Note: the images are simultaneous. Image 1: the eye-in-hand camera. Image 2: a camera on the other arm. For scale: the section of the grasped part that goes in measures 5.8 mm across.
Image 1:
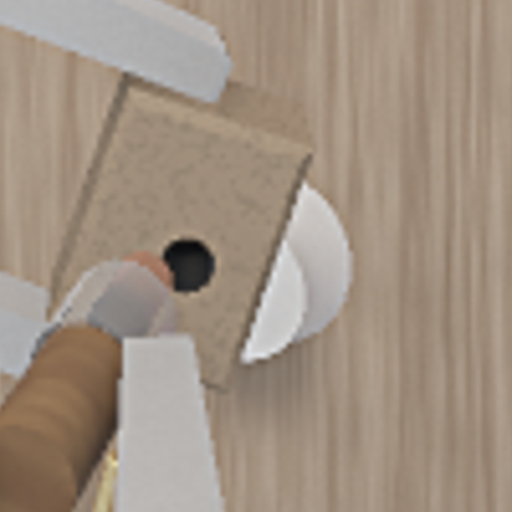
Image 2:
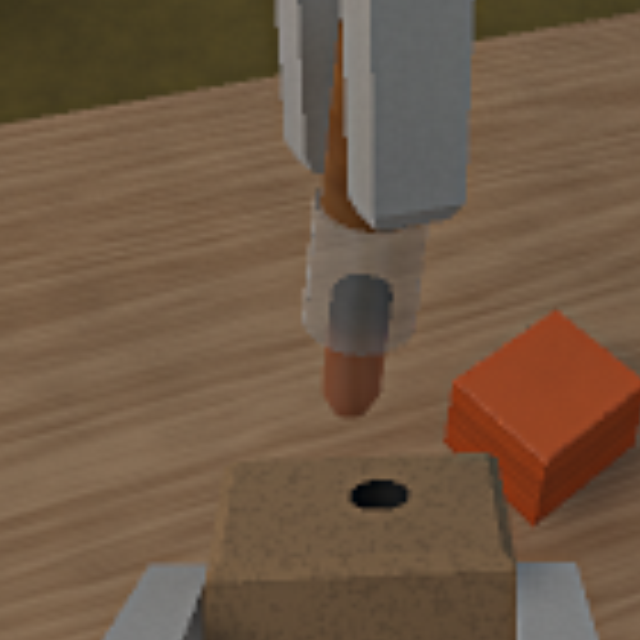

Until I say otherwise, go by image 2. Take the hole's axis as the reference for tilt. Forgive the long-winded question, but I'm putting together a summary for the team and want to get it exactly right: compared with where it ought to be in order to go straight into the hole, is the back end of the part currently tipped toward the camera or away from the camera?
Toward
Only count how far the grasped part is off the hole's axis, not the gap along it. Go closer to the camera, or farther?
Farther.
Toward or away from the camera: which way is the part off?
Toward the camera
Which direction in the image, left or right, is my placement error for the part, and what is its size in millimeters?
Left, 3.1 mm
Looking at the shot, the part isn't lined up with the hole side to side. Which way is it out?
Left
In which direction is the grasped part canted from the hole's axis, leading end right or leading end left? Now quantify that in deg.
5.1° left
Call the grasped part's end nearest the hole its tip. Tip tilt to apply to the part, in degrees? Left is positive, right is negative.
-5.1°
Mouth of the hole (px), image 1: (187, 265)
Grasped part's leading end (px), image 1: (149, 271)
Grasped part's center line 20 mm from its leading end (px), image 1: (94, 362)
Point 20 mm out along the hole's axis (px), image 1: (191, 352)
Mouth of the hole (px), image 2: (379, 494)
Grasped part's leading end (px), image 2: (349, 405)
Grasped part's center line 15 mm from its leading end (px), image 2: (364, 274)
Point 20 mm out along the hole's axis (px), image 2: (381, 303)
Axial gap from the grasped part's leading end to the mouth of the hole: 12.1 mm
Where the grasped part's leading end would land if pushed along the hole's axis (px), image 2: (348, 524)
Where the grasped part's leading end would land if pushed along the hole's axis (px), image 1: (150, 223)
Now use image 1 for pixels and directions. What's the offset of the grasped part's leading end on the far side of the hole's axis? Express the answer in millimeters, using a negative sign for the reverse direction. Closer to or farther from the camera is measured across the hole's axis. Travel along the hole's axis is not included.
-4.8
